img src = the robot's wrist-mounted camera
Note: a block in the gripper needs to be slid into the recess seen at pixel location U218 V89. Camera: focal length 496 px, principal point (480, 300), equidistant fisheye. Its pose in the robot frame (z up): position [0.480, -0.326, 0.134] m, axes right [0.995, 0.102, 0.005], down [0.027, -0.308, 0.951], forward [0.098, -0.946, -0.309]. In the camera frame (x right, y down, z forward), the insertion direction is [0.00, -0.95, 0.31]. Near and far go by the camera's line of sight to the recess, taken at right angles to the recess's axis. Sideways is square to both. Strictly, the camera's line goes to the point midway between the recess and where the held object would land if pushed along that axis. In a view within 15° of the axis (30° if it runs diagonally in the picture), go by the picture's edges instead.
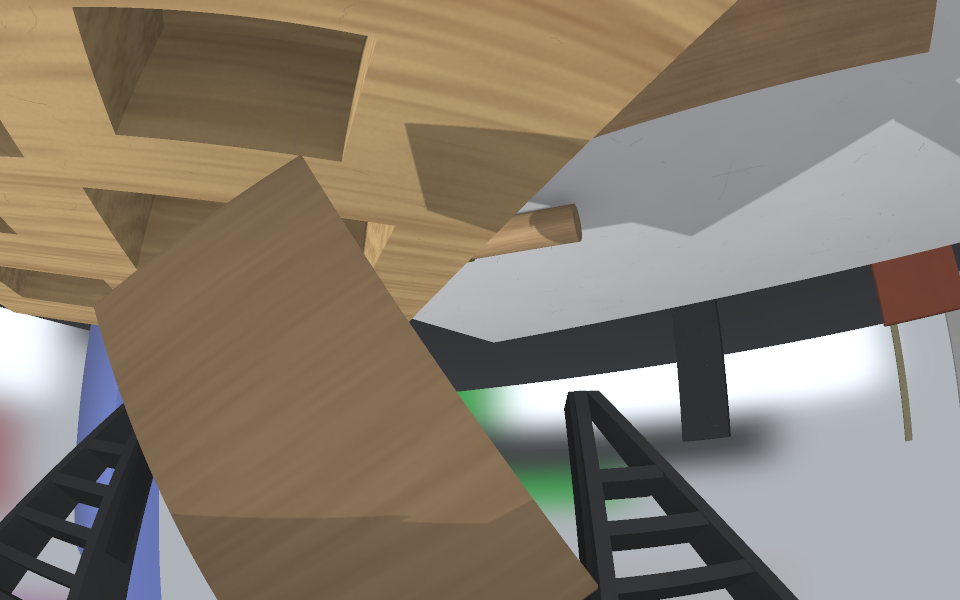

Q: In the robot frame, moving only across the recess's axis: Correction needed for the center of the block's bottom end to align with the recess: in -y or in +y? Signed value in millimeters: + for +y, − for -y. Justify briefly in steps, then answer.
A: Move right ≈ -7.9 mm, along [0.88, -0.47, 0.00]
Move away from the camera ≈ -19.5 mm, along [-0.47, -0.88, 0.00]
y: -7.9 × -0.47 + -19.5 × -0.88 = 20.9 mm
Answer: 20.9

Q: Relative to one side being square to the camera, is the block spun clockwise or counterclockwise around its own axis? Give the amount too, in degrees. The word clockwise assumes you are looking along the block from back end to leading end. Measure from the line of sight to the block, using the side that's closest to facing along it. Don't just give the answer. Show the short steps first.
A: Across its leading end, its midline runs from (144, 329) to (327, 200)
Square to the camera, that would run from (129, 319) to (332, 216)
So it's rolled about 15° counterclockwise
Answer: counterclockwise, 15 degrees

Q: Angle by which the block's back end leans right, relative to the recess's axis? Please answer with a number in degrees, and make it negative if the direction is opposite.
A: 28

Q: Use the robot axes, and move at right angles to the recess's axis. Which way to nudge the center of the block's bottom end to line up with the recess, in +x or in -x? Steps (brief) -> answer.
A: Move right ≈ -7.9 mm, along [0.88, -0.47, 0.00]
Move away from the camera ≈ -19.5 mm, along [-0.47, -0.88, 0.00]
x: -7.9 × 0.88 + -19.5 × -0.47 = 2.2 mm
Answer: +x

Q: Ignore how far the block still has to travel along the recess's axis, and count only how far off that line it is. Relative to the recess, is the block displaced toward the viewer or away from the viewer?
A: Away from the viewer

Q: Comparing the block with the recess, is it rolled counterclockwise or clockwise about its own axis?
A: counterclockwise

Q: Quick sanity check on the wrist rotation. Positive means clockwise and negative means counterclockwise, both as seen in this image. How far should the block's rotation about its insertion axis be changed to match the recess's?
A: 23°

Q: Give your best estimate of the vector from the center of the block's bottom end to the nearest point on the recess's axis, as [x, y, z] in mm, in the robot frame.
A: [2.1, 20.9, 0.0]

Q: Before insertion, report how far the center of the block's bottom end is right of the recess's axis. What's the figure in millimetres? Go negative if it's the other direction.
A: 7.9

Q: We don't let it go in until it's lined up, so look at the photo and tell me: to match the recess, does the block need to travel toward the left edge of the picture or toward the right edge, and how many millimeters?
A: Toward the left edge, 7.9 mm

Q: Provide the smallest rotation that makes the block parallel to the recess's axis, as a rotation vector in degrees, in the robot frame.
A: [4, -34, 0]

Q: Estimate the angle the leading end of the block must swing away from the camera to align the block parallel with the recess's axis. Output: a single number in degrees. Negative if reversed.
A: -22

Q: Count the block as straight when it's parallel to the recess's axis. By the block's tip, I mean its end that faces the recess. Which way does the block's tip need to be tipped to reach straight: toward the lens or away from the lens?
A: Toward the lens, by 22°.

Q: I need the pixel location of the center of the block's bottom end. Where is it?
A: (229, 265)

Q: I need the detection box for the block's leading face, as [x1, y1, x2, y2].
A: [93, 153, 347, 348]

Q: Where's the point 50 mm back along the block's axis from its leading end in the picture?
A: (406, 569)

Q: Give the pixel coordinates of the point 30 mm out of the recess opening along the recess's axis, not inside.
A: (160, 313)

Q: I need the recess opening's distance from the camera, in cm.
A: 6.9 cm

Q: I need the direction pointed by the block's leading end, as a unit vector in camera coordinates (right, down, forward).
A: [-0.57, -0.78, 0.27]

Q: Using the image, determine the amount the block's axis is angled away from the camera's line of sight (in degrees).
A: 56 degrees

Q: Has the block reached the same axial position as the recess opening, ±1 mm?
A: no

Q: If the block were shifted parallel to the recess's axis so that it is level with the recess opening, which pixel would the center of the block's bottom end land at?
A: (248, 173)

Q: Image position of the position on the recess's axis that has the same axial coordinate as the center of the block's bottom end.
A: (184, 198)
